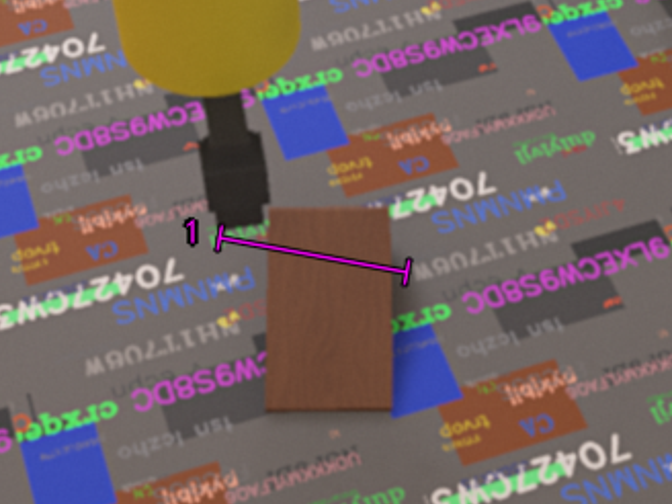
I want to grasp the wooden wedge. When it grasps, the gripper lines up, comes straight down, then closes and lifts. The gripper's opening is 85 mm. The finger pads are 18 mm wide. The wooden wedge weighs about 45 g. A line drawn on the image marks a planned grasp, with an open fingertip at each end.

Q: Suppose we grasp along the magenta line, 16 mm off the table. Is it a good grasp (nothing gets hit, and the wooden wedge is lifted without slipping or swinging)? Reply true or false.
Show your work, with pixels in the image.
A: Open fingertips: (219, 237) and (406, 272)
Way in: clear.
The fingers overlap it by 11 mm from their tips.
Width at the pads: 59 mm
Once gripped, the pads press on it about 15° from head-on.
Weight: about 45 g
Center of mass: (329, 290), 14 mm horizontally from the middle of where it's gripped
The pads can hold that.
Answer: true
